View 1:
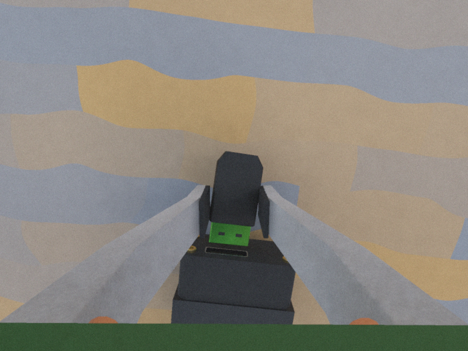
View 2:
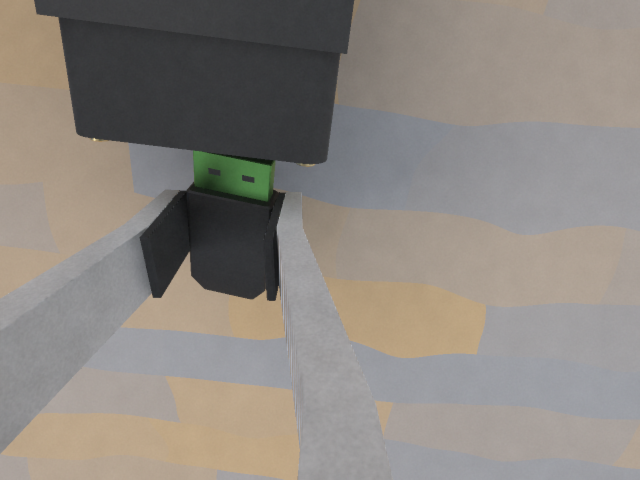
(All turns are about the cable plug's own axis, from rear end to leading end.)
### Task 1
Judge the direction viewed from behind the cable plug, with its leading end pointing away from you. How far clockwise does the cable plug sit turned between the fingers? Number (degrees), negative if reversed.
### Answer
-7.6
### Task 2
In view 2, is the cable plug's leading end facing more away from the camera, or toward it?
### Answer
toward
